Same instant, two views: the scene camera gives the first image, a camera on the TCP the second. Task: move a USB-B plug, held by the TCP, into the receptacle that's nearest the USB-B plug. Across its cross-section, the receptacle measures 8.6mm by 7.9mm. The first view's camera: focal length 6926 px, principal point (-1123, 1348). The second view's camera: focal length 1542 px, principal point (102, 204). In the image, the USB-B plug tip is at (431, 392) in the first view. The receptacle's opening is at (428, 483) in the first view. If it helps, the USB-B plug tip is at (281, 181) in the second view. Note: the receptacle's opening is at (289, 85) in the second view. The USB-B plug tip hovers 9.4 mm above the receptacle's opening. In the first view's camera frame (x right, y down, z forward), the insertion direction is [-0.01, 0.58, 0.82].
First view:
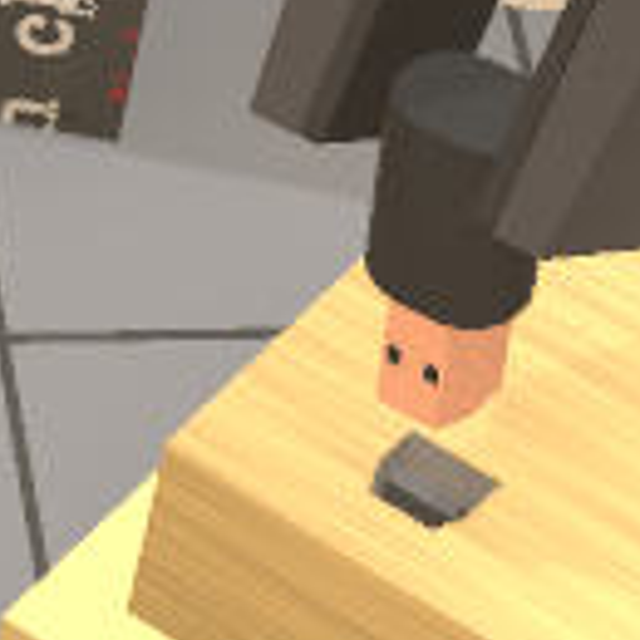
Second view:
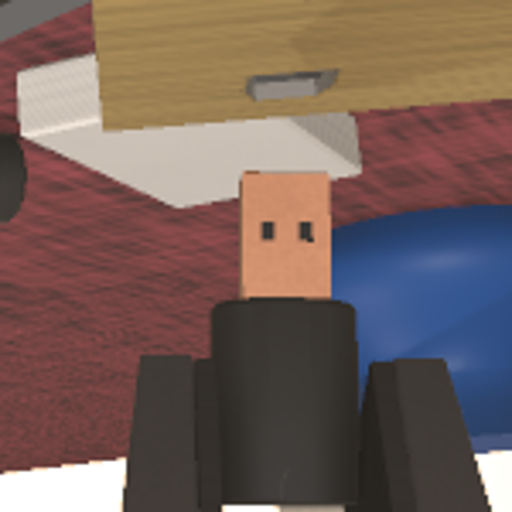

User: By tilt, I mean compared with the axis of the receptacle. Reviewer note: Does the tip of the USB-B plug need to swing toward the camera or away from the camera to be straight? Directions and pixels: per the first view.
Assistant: The tip needs to swing 2° away from the camera.
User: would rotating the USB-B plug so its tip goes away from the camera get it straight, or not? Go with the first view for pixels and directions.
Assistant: yes
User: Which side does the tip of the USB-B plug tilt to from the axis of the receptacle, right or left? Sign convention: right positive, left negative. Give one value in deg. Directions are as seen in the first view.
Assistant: 5
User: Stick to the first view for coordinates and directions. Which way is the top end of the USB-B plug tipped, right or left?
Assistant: It's tipped left.
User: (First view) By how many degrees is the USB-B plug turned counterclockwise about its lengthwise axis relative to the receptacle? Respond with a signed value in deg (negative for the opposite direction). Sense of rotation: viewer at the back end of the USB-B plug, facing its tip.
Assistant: -1
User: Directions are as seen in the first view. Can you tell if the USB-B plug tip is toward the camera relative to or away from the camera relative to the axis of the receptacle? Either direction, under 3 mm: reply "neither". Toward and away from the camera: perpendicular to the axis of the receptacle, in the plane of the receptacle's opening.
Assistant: neither
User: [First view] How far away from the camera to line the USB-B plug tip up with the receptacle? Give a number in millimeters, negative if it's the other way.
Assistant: -0.7
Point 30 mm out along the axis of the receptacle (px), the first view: (503, 217)
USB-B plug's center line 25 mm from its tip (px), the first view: (467, 152)
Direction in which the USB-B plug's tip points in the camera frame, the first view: [0.07, 0.62, 0.78]
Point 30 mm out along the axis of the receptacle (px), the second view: (325, 397)
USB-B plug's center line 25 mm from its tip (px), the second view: (284, 448)
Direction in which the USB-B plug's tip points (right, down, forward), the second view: [0.02, -0.97, 0.24]
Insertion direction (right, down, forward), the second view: [-0.08, -0.97, 0.24]
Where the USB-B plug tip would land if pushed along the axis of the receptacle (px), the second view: (271, 87)
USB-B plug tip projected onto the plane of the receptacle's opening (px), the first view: (409, 473)
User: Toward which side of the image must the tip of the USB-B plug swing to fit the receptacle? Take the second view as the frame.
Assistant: Left
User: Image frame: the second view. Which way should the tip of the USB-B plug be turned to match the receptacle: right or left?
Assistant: Left
